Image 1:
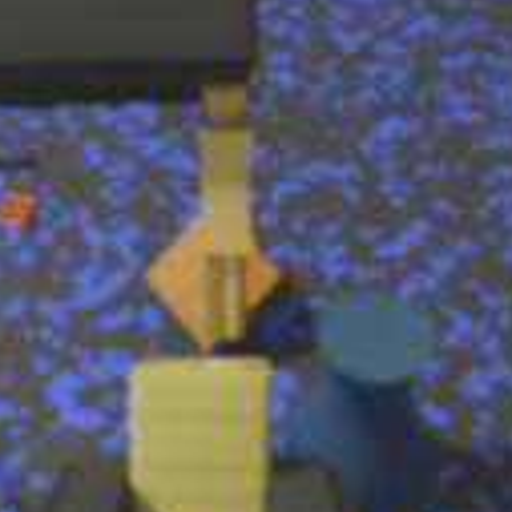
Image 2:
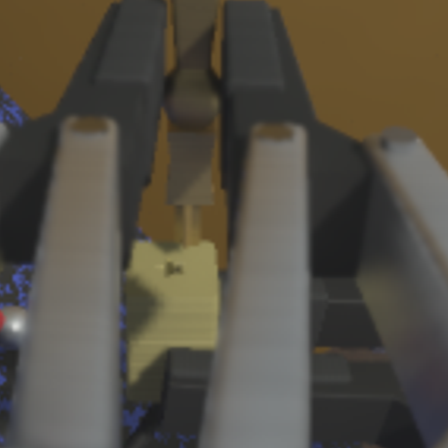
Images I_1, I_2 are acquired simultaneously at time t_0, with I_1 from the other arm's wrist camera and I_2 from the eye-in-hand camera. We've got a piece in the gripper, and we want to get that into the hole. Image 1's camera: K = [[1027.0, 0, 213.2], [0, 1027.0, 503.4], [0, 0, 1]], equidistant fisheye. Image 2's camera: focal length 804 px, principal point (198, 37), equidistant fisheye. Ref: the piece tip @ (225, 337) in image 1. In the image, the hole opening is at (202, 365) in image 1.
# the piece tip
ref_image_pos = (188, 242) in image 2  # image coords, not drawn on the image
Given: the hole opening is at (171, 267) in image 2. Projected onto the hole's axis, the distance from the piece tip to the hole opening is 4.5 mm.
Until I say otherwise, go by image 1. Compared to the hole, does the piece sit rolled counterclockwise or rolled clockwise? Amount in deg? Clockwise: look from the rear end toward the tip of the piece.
Can't tell exactly from this view: somewhere between 22° clockwise and 7° counterclockwise. I'd look again from closer, or from another side.
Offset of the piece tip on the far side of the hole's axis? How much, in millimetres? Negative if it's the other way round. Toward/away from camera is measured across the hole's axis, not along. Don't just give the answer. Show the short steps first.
Image 1: tip at (225, 337), hole at (202, 365)
Image 2: tip at (188, 242), hole at (171, 267)
Let g be the gap along the axis, d the offset away from image 1's camera, and s the offset to the right in image 1
s ≈ 3.2 mm
In image 1 it looks 4.0 mm out along the axis: 0.99 g + 0.12 d = 4.0
In image 2 it looks 3.5 mm across the axis (right is positive): -1.0 d - 0.03 s = 3.5
Solving: g = 4.5 mm, d = -3.6 mm
Answer: -3.6
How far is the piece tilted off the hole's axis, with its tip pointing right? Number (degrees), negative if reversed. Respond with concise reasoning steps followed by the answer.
Tip at (225, 337)
30 mm back along its center line: (225, 121)
If it were straight, that would be at (228, 121)
The difference has a component of 2.9 px left
At about 7.36 px/mm, that's 2.9 / 7.36 = 0.4 mm
Its rear end leans asin(0.4 / 30) = 1° that way, so its tip points right
Answer: 1
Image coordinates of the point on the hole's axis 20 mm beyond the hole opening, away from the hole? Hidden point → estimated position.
(204, 225)
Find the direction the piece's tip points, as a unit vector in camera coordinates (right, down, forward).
[0.00, 0.97, 0.25]
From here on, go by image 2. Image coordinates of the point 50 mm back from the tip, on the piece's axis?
(194, 16)
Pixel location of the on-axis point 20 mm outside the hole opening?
(172, 186)
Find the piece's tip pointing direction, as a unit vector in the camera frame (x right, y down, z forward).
[-0.03, 0.93, 0.36]
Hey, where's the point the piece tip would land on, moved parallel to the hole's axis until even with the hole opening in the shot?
(187, 258)
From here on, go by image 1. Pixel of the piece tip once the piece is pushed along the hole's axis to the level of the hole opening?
(225, 369)
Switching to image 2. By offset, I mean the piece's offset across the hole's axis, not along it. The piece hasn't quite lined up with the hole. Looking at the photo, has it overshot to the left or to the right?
It has overshot to the right.
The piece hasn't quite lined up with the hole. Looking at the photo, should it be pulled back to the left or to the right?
It should be pulled back to the left.
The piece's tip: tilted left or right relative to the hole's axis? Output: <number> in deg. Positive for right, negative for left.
0
